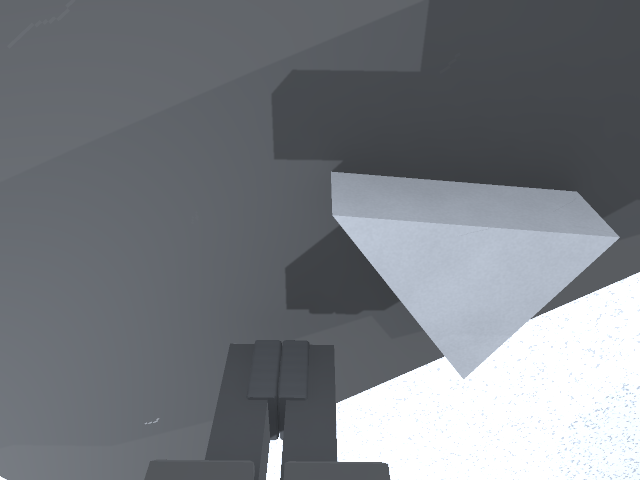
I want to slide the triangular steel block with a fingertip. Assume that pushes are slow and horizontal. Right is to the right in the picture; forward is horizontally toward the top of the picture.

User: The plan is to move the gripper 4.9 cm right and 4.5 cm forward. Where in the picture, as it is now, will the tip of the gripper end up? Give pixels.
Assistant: [470, 238]

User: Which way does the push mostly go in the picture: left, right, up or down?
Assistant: right

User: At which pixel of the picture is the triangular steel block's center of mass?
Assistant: [461, 259]

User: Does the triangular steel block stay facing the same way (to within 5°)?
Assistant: No.

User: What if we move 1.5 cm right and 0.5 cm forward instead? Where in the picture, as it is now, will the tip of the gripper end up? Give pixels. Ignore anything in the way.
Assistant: [332, 351]

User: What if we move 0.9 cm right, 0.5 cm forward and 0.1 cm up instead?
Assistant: [311, 353]
